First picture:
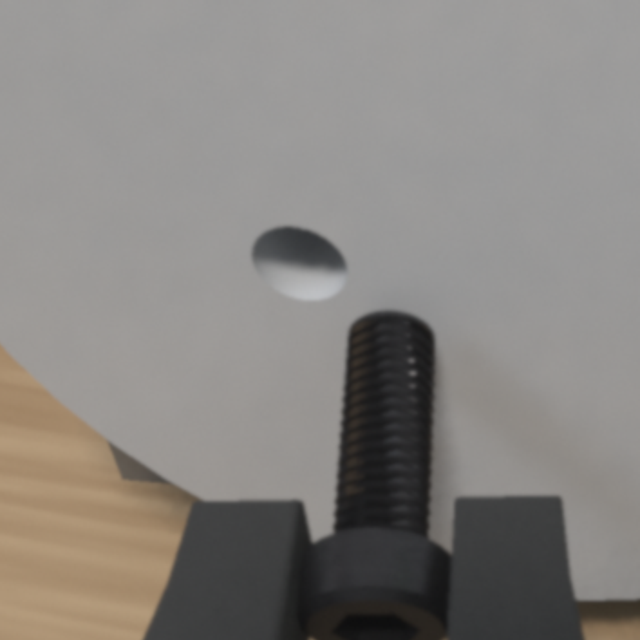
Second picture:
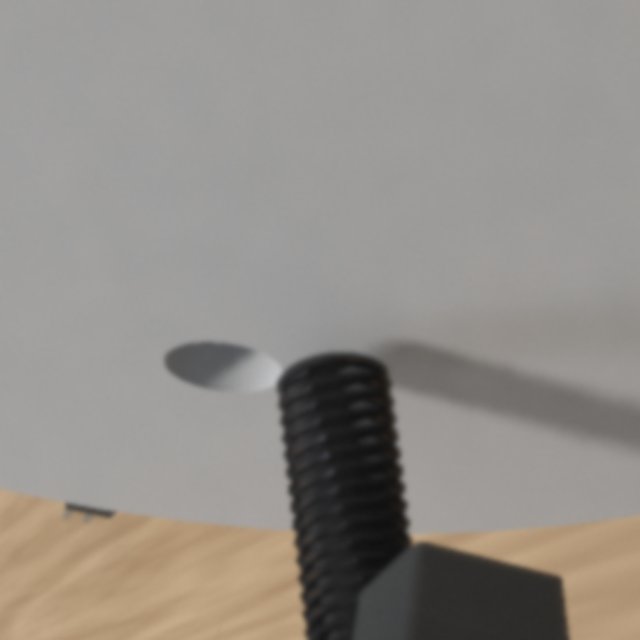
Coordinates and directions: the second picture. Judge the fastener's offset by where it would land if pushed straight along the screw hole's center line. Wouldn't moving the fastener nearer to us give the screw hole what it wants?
No

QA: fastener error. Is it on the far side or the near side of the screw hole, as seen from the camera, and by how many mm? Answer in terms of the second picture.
Near side, 4.4 mm

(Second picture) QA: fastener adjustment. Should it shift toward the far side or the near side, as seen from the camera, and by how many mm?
Far side, 4.4 mm

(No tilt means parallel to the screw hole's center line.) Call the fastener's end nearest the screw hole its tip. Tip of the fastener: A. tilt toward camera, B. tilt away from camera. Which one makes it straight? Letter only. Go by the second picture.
A

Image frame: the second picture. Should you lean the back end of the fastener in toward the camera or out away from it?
away

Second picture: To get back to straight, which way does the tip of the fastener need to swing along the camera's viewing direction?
Toward the camera

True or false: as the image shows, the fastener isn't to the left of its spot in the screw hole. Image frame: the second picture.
True

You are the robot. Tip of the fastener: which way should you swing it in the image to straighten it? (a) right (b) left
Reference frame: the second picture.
a

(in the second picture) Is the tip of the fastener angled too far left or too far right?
Too far left
